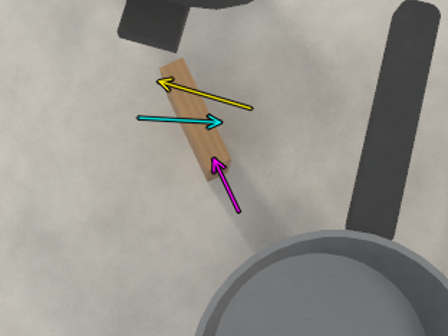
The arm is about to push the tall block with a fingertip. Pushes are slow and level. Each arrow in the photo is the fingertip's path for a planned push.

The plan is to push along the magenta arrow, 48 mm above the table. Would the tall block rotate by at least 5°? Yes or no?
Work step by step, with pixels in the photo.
The push goes from (238, 211) to (214, 159).
In the photo, it goes mostly up.
The center of mass is at (196, 124). Projected to the push's height, it's at (195, 120).
The push's line passes through the center of mass.
Pushing up, through the center of mass, slides it with almost no turn.
Answer: No
